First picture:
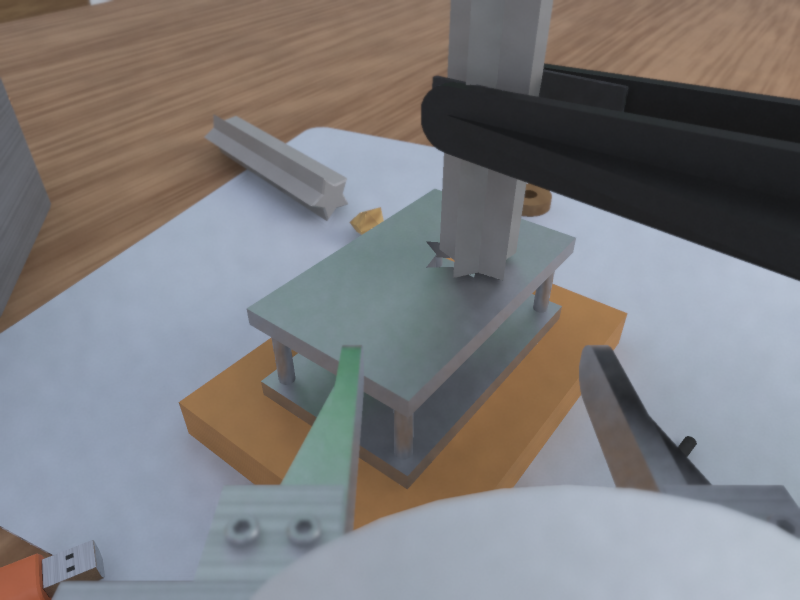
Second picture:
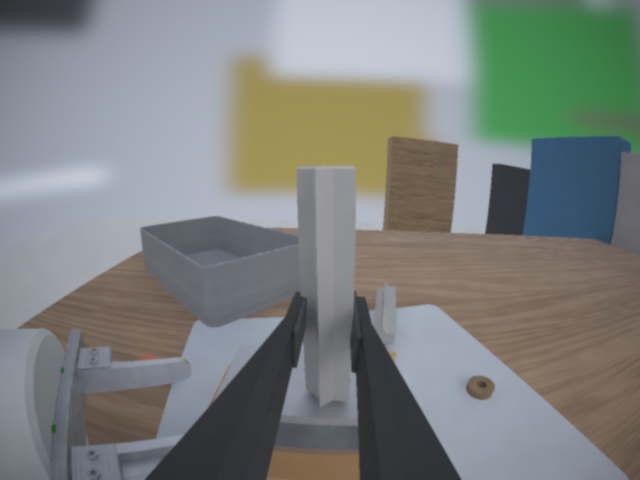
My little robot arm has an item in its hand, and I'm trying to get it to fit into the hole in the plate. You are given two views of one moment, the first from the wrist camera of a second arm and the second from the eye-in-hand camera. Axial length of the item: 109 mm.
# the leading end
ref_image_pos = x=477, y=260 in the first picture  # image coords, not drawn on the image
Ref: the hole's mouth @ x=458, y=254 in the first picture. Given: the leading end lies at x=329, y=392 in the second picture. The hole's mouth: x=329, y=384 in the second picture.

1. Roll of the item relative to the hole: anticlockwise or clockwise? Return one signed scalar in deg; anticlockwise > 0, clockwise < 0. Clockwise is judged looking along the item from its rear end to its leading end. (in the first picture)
15
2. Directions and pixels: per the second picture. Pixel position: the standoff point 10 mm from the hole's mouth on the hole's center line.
x=330, y=371
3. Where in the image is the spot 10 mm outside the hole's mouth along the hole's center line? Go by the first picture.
x=460, y=226
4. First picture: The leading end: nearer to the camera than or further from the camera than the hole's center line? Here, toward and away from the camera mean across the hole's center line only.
Nearer
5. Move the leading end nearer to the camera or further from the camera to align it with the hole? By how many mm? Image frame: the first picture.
3.5 mm further
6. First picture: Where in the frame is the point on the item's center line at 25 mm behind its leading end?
x=484, y=187
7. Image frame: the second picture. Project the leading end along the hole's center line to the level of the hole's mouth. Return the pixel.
x=329, y=393
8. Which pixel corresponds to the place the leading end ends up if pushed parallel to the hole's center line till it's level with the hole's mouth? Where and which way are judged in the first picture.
x=477, y=262
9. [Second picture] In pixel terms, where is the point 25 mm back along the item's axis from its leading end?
x=329, y=356
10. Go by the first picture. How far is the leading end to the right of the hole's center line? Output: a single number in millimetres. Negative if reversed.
5.8
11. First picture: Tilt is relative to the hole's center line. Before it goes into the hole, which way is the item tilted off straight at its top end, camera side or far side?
Camera side
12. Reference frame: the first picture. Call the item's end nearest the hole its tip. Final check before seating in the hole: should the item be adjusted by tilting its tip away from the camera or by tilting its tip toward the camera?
It should be adjusted by tilting its tip 3° toward the camera.
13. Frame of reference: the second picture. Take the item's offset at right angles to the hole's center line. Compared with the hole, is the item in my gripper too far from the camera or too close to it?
It's too close to the camera.
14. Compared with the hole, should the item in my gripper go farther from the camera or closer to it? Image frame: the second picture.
It should go farther from the camera.
